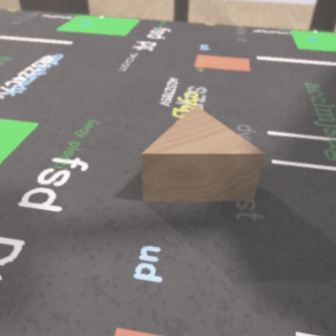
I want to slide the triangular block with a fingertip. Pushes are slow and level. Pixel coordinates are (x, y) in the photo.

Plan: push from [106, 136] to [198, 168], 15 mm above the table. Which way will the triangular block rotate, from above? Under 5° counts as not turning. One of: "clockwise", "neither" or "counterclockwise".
counterclockwise
